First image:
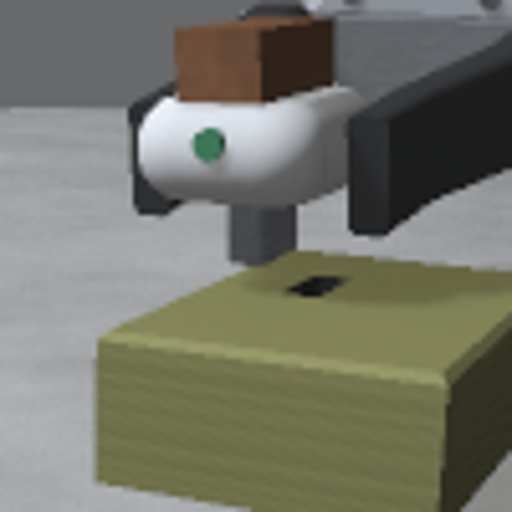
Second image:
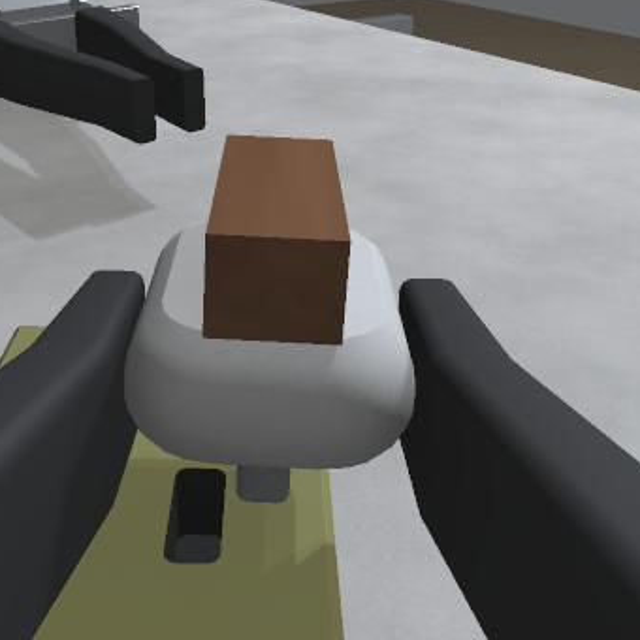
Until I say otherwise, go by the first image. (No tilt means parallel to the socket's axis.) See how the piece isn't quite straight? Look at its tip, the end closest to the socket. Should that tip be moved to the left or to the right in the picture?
Left
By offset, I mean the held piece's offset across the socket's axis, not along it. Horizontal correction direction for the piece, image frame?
right
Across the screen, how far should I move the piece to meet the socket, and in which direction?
10.0 mm to the right
